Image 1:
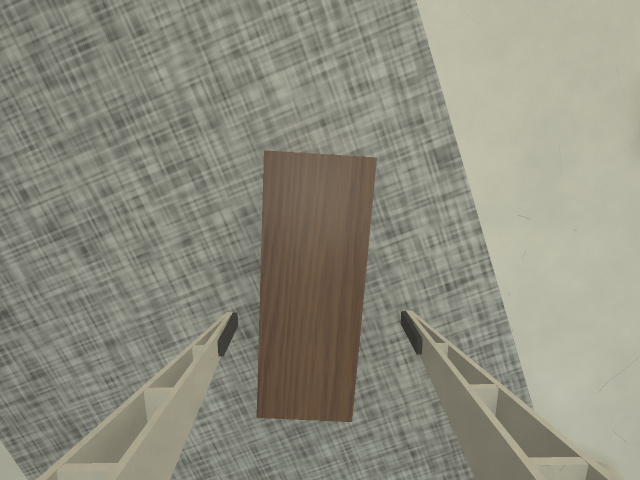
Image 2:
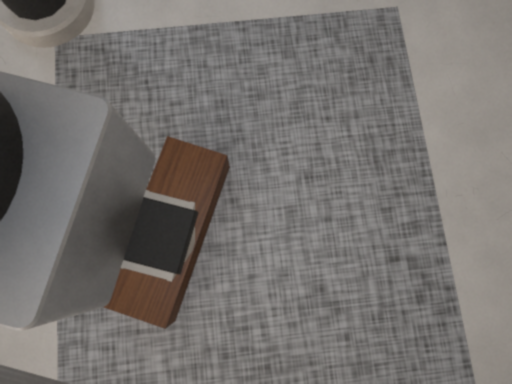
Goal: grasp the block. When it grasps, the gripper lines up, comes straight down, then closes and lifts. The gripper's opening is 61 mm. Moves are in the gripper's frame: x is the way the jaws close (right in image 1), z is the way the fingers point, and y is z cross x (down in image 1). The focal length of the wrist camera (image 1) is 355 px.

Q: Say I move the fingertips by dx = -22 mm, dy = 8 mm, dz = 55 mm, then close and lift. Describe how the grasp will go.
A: A finger hits the block on the way in.

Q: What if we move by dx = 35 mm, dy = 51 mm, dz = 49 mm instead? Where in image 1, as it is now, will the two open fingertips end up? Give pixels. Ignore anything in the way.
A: (327, 366) and (439, 365)

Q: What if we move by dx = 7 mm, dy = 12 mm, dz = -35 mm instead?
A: (239, 411) and (452, 409)

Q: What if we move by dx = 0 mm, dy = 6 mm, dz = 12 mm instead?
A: (245, 318) and (393, 317)

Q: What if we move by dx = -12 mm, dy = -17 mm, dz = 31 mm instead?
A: (224, 254) and (360, 253)
